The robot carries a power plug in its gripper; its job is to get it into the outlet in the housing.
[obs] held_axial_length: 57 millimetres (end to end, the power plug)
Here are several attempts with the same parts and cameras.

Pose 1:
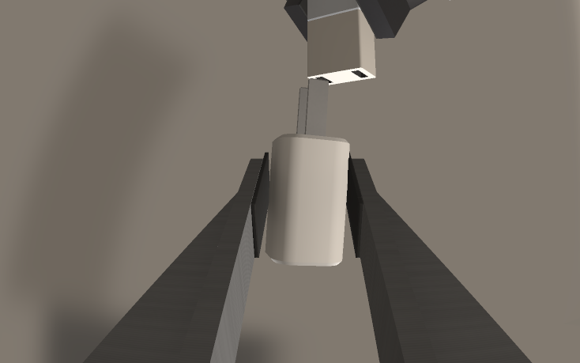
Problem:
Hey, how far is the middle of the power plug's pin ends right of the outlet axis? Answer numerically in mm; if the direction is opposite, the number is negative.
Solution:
-9.1
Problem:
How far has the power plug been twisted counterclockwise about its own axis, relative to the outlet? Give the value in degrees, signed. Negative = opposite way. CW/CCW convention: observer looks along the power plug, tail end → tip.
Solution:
44
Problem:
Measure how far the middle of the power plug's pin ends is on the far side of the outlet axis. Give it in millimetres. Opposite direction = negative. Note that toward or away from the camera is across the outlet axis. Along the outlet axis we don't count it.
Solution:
5.3
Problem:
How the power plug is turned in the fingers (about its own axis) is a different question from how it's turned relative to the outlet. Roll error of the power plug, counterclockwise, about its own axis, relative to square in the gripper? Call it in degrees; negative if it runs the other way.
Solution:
-14
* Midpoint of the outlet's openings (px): (341, 77)
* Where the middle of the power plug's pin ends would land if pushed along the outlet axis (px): (313, 82)
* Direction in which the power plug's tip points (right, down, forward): [0.07, -1.00, 0.04]

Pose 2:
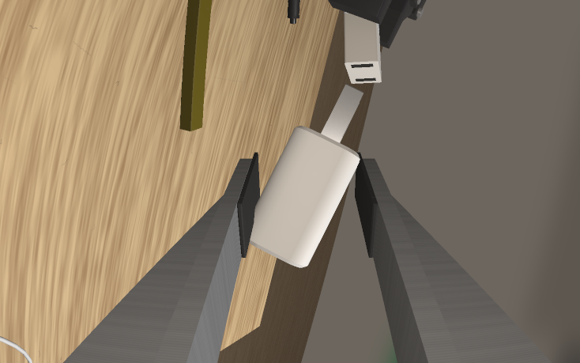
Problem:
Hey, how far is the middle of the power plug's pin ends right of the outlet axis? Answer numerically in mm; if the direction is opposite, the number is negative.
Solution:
-3.8
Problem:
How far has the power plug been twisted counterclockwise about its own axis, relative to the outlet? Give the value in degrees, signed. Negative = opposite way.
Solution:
-13
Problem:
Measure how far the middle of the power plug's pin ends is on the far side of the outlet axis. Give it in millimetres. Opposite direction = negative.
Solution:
-7.3
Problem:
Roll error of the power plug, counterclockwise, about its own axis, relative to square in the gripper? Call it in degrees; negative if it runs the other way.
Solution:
2
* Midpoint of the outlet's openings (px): (364, 73)
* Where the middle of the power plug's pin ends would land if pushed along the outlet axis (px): (352, 64)
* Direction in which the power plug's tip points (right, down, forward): [0.45, -0.89, 0.04]

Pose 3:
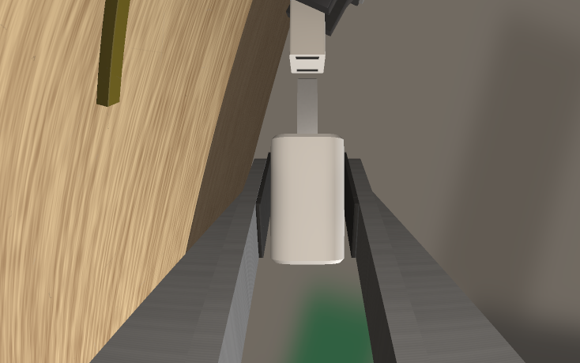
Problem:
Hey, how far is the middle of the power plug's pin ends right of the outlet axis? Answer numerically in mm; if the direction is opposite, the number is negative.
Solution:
0.0
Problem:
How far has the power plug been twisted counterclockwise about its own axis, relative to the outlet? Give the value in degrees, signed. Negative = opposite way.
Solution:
0
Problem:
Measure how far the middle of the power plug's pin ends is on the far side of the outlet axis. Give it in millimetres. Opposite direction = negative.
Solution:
0.0
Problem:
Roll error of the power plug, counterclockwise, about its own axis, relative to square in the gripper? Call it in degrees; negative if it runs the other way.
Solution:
0
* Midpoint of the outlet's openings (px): (307, 64)
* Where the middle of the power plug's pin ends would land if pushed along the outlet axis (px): (307, 64)
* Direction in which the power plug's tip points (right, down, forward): [0.00, -1.00, 0.08]

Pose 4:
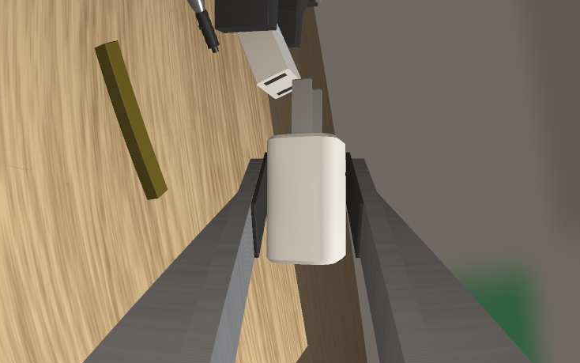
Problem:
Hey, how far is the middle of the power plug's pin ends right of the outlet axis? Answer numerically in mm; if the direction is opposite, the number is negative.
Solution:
8.0
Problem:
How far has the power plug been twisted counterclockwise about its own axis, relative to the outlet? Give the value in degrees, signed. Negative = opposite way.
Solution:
1
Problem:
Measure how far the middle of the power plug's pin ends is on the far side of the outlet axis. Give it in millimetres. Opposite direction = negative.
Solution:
2.2
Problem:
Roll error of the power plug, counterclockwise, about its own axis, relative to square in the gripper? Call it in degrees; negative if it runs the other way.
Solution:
16
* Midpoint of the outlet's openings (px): (281, 84)
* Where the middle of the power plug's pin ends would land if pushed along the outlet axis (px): (304, 77)
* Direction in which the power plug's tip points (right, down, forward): [0.00, -1.00, 0.08]

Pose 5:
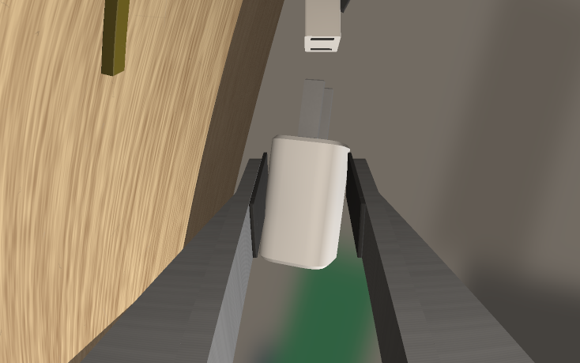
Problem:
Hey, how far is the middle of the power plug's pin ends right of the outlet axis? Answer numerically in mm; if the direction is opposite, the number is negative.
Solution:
-0.7
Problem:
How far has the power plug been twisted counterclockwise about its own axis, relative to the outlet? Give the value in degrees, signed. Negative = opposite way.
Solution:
15
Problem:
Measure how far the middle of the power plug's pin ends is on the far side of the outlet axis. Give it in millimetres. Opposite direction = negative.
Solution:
-2.0
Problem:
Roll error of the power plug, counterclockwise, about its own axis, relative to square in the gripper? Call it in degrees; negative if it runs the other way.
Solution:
15
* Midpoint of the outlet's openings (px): (321, 44)
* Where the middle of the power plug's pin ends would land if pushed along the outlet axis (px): (319, 42)
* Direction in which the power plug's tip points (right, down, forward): [0.12, -0.99, -0.03]

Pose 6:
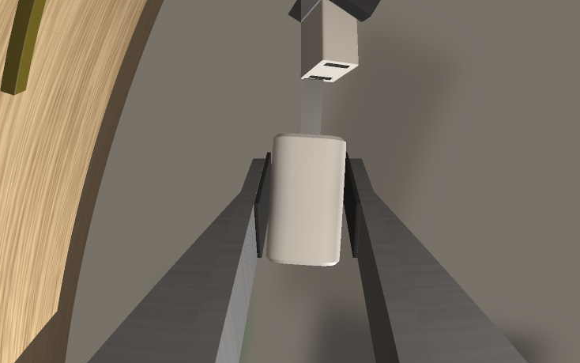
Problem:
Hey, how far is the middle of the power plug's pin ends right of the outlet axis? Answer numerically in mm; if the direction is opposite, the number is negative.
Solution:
-4.8
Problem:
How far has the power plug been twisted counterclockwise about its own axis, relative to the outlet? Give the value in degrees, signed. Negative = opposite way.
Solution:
20
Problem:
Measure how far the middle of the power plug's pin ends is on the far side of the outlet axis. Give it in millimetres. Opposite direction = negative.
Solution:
11.7
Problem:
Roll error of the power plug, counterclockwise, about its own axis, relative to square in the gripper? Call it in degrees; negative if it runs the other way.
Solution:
0
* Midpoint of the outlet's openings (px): (328, 71)
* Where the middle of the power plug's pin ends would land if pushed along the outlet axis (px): (313, 83)
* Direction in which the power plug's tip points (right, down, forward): [0.06, -1.00, 0.06]

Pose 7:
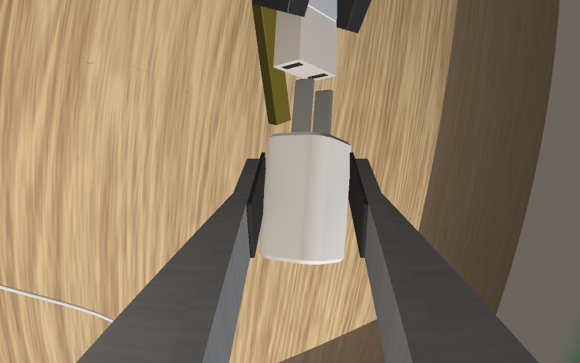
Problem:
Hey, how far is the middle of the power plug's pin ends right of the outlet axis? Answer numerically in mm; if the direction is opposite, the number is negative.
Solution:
3.3
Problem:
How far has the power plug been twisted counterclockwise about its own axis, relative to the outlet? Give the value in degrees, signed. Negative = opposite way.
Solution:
-8
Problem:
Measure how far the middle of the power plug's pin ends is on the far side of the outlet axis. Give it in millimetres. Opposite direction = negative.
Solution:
4.5
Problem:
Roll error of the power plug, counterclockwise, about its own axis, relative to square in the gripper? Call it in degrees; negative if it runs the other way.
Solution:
32
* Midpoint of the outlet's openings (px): (305, 71)
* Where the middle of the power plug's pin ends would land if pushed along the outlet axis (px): (315, 75)
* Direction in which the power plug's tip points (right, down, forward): [0.07, -0.99, 0.10]

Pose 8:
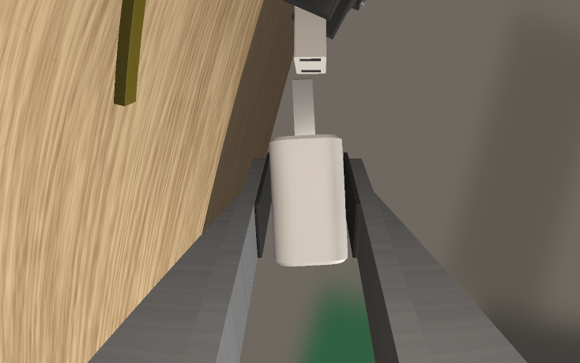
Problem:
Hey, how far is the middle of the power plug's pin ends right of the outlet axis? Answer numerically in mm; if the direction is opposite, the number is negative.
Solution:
-2.9
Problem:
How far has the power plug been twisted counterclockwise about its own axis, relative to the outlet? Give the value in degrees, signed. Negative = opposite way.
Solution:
-2
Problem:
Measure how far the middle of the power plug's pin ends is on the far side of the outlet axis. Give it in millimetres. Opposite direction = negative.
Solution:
-14.8
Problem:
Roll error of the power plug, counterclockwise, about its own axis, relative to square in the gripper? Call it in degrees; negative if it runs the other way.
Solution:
0
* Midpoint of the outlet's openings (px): (310, 65)
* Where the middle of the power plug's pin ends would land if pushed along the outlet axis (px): (302, 51)
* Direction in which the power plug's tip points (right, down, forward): [-0.05, -1.00, 0.04]
